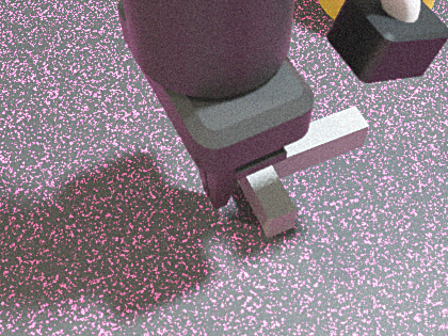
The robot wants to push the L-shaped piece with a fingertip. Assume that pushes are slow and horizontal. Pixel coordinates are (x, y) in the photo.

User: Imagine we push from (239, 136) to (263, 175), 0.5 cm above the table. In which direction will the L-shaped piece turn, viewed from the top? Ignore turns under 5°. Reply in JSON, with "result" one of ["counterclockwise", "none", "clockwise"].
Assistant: {"result": "counterclockwise"}
